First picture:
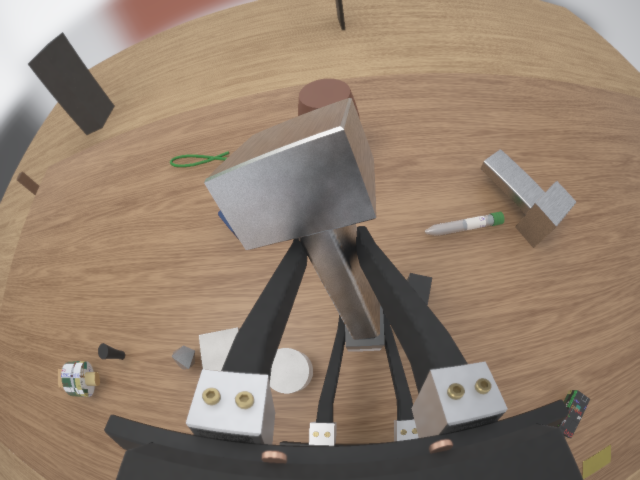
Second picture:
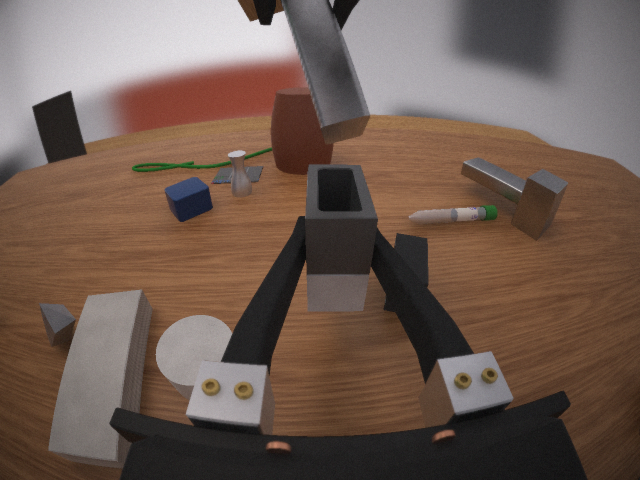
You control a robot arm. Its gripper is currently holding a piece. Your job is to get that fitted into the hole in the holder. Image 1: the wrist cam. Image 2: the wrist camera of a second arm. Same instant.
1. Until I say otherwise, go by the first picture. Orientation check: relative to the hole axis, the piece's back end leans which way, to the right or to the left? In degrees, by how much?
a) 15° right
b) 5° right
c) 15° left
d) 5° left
c

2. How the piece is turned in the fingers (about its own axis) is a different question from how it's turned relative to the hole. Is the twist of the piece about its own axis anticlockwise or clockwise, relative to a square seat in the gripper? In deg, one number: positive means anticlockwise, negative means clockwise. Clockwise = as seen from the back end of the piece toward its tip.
-10

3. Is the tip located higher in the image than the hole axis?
No

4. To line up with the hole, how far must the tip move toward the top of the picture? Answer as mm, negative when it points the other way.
6.1

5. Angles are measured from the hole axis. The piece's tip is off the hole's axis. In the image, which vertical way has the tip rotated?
Down

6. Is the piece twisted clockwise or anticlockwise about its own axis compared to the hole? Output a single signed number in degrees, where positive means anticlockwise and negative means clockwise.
-1

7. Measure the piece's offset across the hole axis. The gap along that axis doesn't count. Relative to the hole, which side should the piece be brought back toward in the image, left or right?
Left

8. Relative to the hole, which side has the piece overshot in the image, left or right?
Right

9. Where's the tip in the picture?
[367, 311]

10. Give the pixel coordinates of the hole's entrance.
[364, 311]

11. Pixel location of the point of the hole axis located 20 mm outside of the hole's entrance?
[364, 304]

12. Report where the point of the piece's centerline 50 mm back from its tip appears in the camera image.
[340, 251]

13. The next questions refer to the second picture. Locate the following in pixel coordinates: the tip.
[344, 132]

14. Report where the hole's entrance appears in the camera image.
[337, 186]

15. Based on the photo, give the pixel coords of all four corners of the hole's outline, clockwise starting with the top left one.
[318, 168], [352, 168], [363, 210], [318, 210]

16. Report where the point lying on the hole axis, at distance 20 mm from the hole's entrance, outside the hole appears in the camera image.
[339, 143]

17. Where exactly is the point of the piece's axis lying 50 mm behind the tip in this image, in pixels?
[310, 25]

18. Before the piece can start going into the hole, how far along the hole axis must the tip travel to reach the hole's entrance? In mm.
26.8 mm

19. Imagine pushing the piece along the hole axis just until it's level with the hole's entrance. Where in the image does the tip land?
[341, 193]

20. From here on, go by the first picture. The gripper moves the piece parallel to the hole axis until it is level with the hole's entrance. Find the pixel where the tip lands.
[366, 319]
